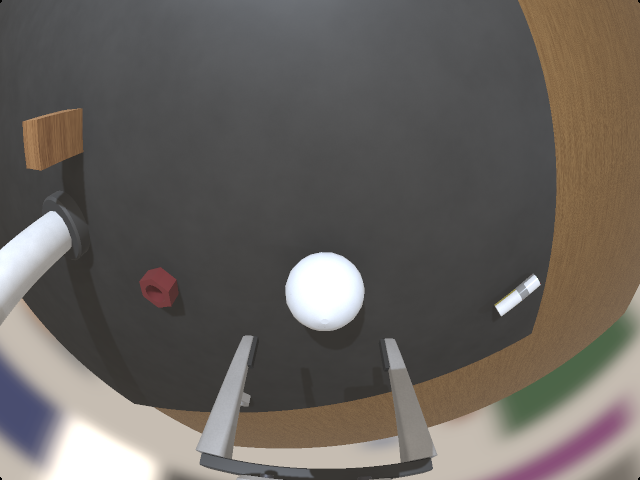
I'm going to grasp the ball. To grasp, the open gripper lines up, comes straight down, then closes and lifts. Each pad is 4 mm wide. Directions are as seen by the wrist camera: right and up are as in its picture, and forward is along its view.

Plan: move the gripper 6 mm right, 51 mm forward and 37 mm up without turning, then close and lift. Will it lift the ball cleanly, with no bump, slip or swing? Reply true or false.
false
